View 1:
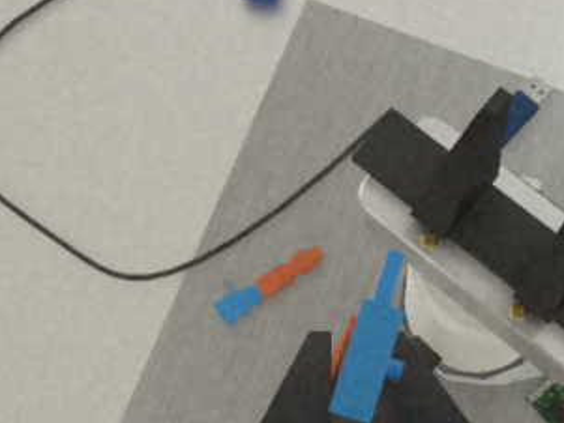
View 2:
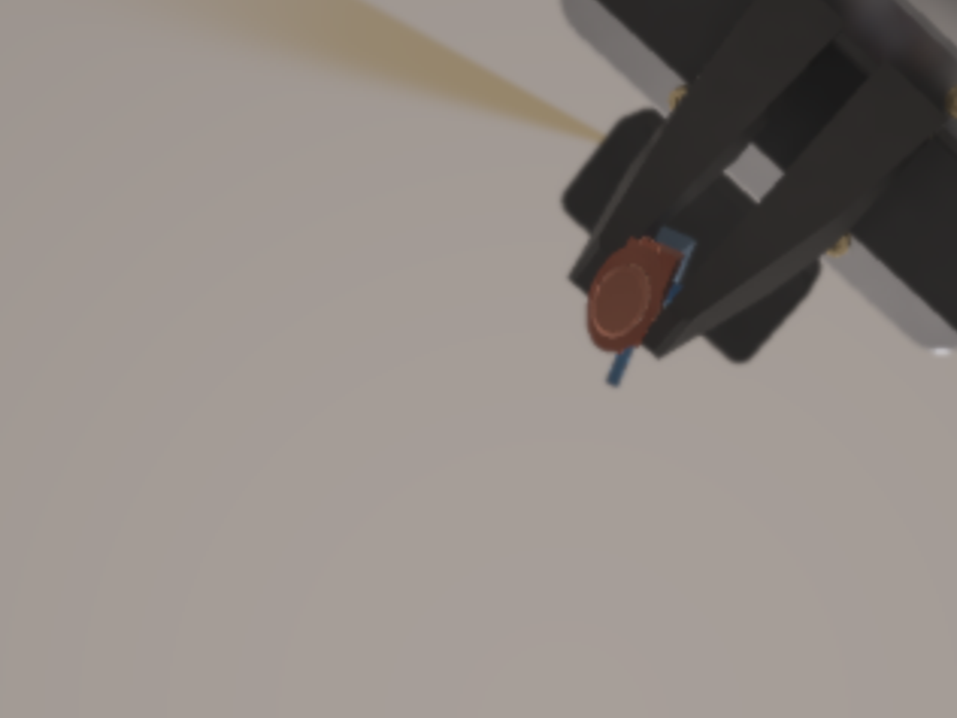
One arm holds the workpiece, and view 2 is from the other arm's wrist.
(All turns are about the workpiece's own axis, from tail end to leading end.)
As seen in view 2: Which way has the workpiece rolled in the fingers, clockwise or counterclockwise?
Counterclockwise

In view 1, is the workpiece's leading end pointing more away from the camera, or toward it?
Away

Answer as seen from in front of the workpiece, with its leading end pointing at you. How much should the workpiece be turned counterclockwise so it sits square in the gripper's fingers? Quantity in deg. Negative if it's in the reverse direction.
-17.7

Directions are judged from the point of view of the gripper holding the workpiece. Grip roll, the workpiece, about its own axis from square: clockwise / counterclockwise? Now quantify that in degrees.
Clockwise, 17.7 degrees

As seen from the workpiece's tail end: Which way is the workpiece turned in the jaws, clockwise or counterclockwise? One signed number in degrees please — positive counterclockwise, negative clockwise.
-17.7
